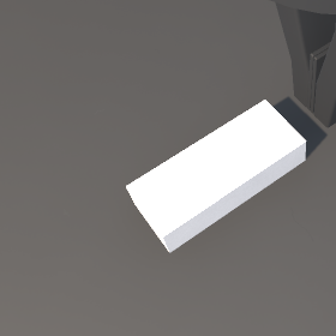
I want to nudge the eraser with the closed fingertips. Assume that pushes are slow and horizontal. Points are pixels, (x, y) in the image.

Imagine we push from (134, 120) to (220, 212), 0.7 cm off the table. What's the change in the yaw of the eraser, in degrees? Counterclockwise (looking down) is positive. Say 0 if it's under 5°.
52
